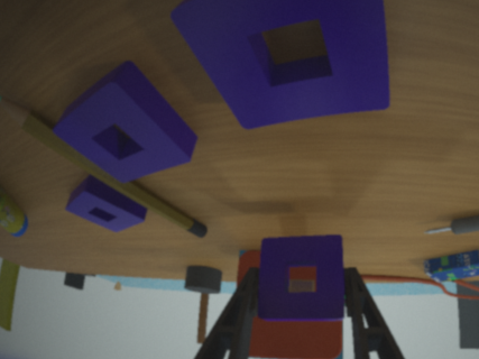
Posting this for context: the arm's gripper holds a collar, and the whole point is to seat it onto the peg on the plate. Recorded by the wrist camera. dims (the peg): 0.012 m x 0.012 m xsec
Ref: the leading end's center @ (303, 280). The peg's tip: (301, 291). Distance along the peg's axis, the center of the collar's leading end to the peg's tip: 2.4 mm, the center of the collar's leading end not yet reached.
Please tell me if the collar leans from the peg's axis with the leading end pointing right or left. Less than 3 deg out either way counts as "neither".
Right
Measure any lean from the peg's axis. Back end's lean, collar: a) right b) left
b
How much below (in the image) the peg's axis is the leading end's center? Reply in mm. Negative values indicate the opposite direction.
-4.6
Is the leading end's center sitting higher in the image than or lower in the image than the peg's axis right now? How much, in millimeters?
Higher, 4.6 mm
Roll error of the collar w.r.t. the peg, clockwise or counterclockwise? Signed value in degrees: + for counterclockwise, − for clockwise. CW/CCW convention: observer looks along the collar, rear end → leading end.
1.3
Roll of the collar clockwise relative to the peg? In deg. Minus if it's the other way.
-1.3
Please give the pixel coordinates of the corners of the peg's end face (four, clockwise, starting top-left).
(291, 281), (312, 281), (311, 302), (290, 302)
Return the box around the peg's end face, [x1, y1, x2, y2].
[290, 281, 312, 302]
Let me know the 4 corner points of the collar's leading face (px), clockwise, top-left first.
(267, 244), (342, 241), (345, 320), (263, 320)
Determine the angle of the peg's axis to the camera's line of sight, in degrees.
10.2 deg
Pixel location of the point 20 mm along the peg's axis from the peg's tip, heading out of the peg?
(299, 282)
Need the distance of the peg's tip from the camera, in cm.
12.5 cm
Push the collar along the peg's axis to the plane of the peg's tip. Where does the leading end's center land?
(304, 282)
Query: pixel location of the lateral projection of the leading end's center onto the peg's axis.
(301, 290)
